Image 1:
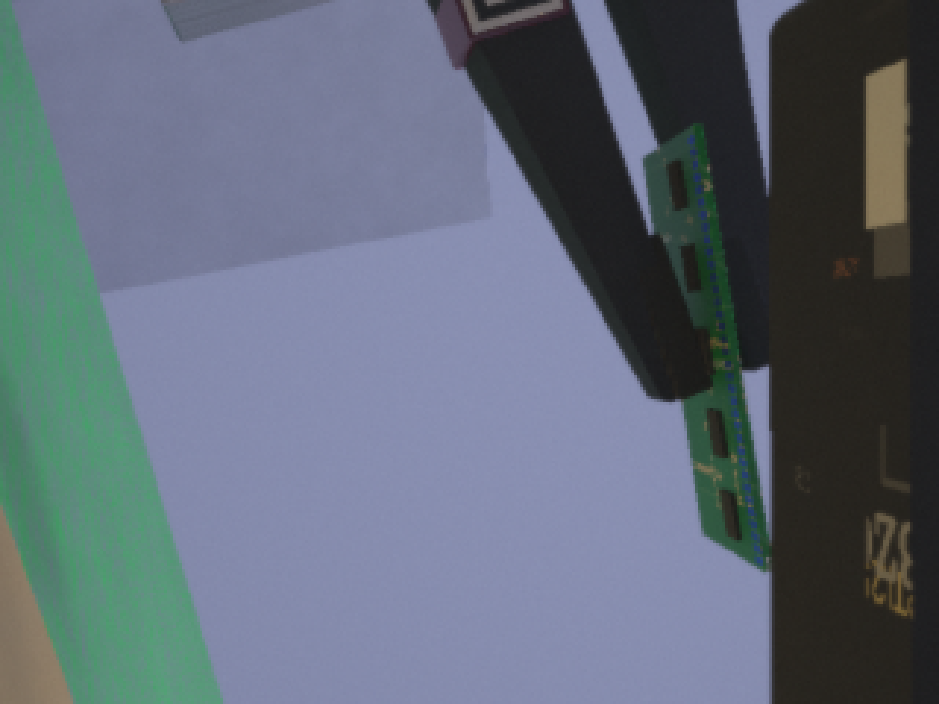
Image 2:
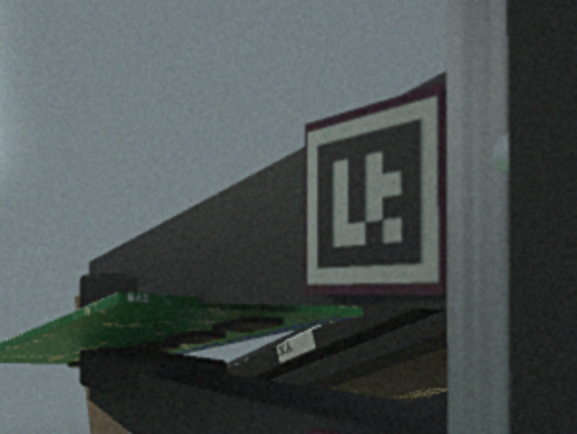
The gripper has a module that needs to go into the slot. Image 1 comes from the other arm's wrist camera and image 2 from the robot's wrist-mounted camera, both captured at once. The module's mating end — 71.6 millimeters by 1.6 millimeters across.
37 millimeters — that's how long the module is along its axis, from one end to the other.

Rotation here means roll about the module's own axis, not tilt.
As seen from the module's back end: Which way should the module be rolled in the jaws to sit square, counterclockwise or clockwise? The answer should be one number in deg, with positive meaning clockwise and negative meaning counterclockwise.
+11
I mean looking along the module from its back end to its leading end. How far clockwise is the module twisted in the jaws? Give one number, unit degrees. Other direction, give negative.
-11
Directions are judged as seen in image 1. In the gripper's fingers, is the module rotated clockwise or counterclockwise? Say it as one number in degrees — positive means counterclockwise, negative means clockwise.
-11
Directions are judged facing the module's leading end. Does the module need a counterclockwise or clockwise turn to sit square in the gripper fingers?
counterclockwise
